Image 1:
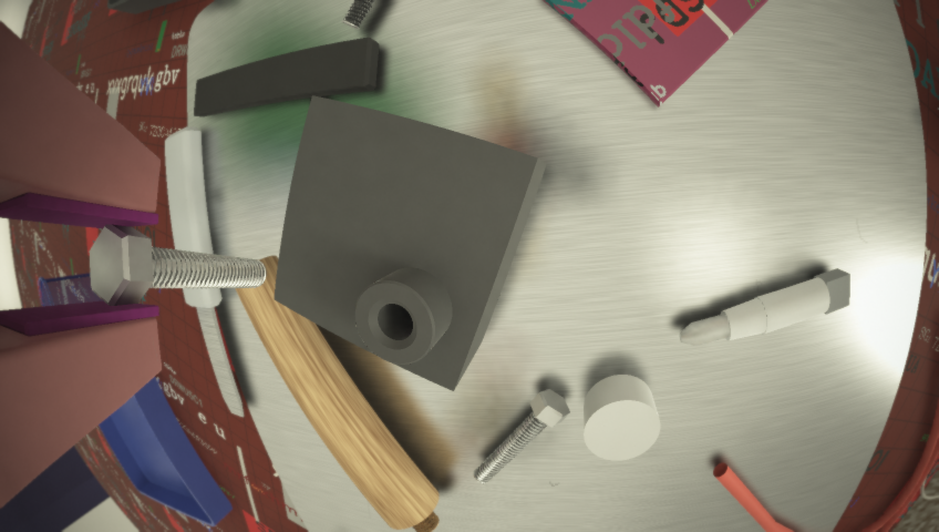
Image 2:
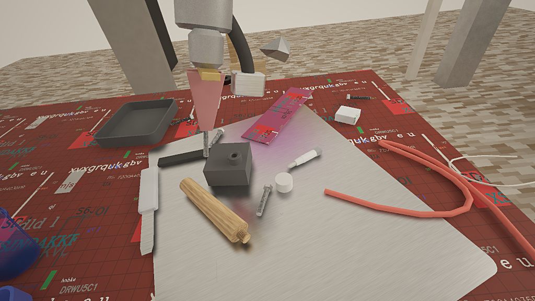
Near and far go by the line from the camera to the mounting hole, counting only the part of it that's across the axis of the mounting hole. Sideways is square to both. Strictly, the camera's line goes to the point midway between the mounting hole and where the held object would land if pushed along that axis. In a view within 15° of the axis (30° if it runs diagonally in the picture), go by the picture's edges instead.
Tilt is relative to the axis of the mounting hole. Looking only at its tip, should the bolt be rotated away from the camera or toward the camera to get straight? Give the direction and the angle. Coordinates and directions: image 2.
Away from the camera, 15.4°
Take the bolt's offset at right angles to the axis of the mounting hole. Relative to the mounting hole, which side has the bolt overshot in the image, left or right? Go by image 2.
Left
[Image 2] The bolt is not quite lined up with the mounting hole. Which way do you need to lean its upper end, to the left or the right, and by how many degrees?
To the left, 16.0°
